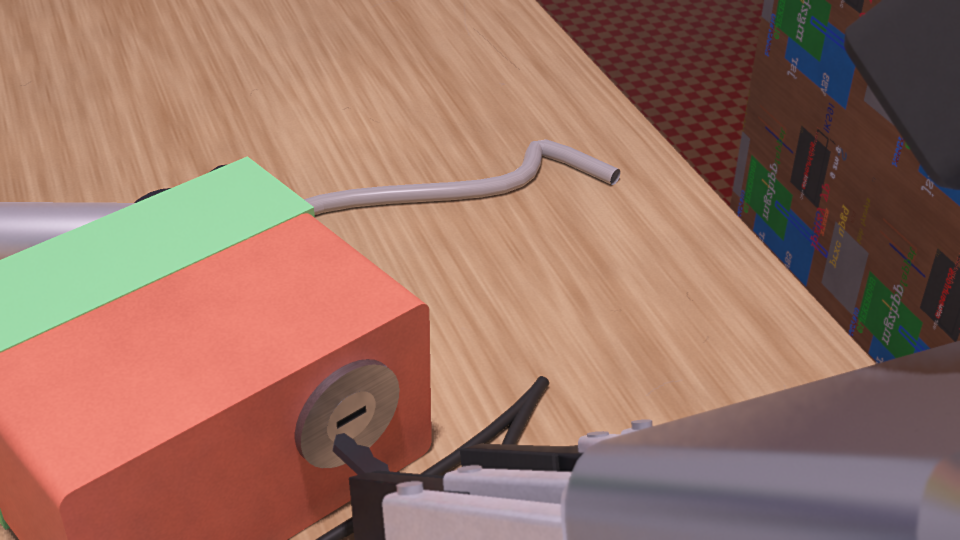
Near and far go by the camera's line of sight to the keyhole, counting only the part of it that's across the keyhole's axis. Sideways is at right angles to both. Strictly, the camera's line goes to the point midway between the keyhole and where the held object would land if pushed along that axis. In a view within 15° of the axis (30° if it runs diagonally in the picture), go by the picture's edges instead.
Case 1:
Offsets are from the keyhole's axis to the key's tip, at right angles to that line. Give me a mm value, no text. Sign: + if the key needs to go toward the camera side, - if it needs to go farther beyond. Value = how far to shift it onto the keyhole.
-5.3
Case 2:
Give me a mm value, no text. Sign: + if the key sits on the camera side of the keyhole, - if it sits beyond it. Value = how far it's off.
5.3
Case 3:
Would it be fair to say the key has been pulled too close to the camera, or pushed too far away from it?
pulled
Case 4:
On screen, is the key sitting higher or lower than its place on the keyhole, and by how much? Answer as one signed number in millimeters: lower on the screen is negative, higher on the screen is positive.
-5.2 mm
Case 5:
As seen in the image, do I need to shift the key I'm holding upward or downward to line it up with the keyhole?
upward
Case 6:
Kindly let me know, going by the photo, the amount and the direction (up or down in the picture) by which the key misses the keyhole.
Down, 5.2 mm
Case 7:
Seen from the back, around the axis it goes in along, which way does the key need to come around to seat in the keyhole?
Counterclockwise
